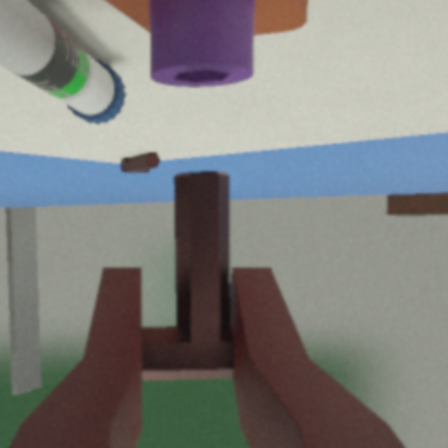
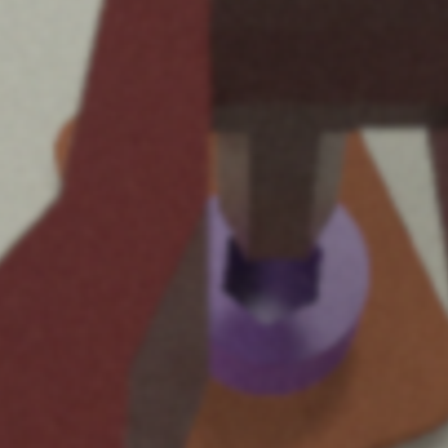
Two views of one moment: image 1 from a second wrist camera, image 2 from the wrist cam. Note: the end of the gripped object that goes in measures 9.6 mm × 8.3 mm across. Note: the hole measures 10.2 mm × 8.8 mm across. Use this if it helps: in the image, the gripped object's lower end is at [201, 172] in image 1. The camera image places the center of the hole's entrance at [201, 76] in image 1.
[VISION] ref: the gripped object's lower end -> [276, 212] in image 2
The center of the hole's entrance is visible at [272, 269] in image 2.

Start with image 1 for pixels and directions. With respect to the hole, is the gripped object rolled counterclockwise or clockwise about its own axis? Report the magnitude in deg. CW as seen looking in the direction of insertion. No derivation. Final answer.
22° clockwise
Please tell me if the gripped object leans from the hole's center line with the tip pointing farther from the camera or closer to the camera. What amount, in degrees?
0°
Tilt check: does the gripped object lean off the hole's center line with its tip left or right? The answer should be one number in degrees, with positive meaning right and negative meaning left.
-1
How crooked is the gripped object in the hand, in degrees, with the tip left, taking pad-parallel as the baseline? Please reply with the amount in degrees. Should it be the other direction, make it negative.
+1
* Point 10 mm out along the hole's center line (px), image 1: [201, 138]
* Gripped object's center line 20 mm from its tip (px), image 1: [202, 289]
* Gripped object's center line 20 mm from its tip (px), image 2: [281, 122]
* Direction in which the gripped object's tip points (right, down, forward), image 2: [0.02, 0.37, 0.93]
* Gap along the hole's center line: 15.7 mm
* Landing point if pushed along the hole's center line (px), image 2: [271, 267]
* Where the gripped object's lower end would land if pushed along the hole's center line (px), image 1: [201, 76]
